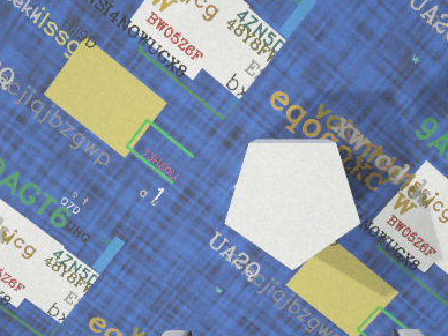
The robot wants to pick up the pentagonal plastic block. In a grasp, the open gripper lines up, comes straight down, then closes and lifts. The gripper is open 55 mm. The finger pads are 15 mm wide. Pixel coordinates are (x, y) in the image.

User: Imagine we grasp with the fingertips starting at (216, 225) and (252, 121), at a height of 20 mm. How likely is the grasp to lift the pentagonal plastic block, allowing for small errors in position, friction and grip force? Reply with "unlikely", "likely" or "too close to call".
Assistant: too close to call
